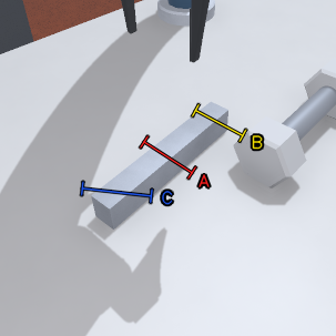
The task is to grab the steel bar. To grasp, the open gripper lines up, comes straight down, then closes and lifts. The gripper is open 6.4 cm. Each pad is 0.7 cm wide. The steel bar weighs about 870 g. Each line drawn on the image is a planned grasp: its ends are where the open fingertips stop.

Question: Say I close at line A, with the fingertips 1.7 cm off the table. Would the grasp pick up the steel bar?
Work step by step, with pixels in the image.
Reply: Open fingertips: (144, 141) and (191, 172)
Way in: clear.
The fingers overlap it by 1.1 cm from their tips.
Width at the pads: 2.3 cm
Once gripped, the pads press on it head-on.
Weight: about 870 g
Center of mass: (167, 159), 0.0 cm horizontally from the middle of where it's gripped
The pads can hold that.
Answer: Yes.
